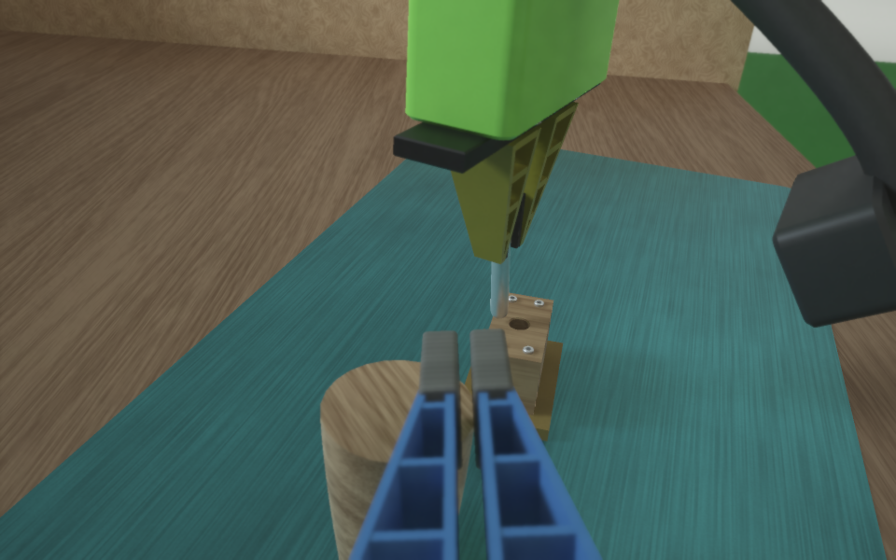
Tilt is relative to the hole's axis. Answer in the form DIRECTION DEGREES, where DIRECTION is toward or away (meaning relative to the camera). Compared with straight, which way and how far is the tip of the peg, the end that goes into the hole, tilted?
away 4
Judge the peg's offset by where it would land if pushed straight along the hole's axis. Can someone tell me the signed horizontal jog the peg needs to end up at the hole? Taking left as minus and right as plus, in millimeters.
+8 mm
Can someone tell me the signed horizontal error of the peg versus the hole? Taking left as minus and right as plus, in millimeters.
-8 mm
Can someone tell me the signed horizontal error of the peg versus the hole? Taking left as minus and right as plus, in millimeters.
-8 mm
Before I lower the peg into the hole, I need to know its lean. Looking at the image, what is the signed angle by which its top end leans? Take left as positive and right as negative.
4°
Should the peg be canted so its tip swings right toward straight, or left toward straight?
Left
